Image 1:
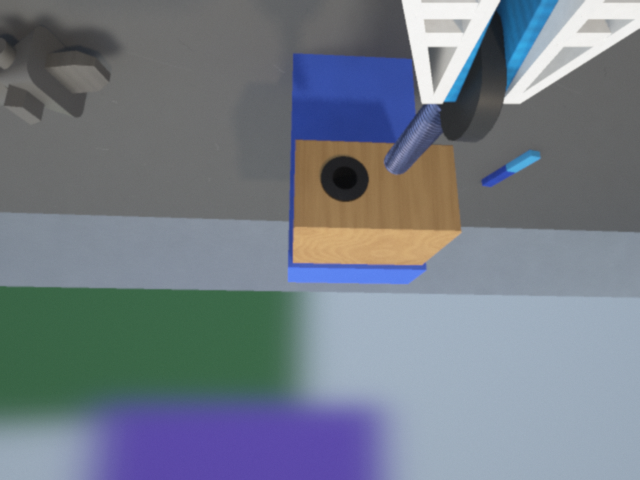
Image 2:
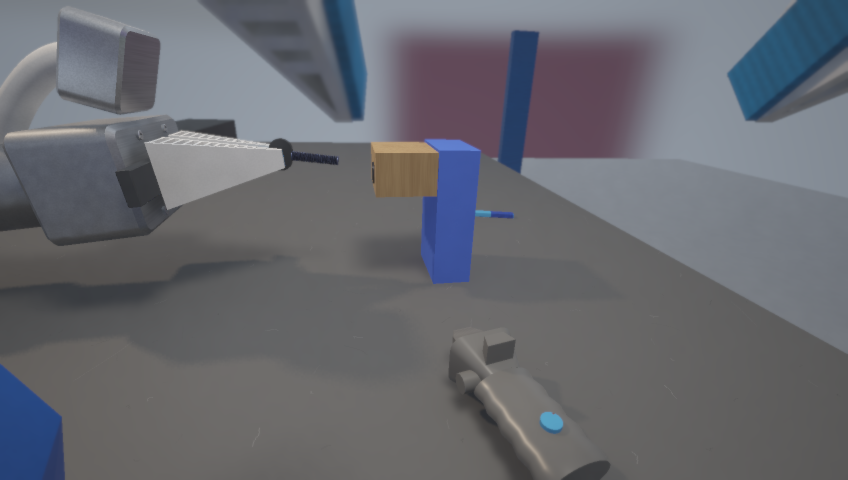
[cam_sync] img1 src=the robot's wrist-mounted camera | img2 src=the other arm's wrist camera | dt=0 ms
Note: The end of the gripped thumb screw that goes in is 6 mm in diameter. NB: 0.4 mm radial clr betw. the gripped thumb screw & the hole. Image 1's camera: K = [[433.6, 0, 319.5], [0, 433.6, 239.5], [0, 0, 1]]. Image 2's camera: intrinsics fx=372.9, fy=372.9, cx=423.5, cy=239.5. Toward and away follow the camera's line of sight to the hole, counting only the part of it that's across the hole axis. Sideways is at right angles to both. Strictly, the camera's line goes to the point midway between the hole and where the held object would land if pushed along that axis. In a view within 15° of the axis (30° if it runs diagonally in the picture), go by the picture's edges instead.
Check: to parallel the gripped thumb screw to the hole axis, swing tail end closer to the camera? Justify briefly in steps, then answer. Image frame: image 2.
If it were straight, the gripped thumb screw would be seen about 92° from end-on
It's seen about 95° from end-on
Its tail end leans 95 - 92 = 3° farther from the camera, so its tip points closer to the camera
Answer: Yes

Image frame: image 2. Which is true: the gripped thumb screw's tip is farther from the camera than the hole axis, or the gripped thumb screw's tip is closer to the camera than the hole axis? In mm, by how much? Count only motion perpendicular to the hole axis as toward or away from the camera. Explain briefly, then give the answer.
Image 2: tip at (338, 160), hole at (372, 172)
Image 1: tip at (396, 162), hole at (344, 177)
Let g be the gap along the axis, d the offset away from image 2's camera, and s the offset downward in image 2
s ≈ -7.2 mm
In image 2 it looks 20.8 mm out along the axis: 1.0 g + 0.05 d = 20.8
In image 1 it looks 10.1 mm across the axis (right is positive): 0.9 d - 0.45 s = 10.1
Solving: g = 20.4 mm, d = 7.6 mm
Answer: Farther, 7.6 mm

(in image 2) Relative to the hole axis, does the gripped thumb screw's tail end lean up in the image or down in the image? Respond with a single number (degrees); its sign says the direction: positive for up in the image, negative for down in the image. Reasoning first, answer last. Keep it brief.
Tip at (338, 160)
30 mm back along its center line: (288, 155)
If it were straight, that would be at (288, 160)
The difference has a component of 5.6 px up in the image
At about 1.68 px/mm, that's 5.6 / 1.68 = 3.3 mm
Its tail end leans asin(3.3 / 30) = 6° that way, so its tip points down in the image
Answer: 6
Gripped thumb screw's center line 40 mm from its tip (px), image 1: (489, 52)
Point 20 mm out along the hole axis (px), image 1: (355, 140)
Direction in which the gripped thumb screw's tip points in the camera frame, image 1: [-0.14, 0.19, 0.97]
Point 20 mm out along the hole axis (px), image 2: (339, 172)
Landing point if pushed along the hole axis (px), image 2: (371, 160)
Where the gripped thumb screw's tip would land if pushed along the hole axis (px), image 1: (378, 197)

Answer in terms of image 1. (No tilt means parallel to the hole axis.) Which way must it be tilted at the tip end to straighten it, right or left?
right

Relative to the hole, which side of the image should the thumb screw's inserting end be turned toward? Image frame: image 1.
Right
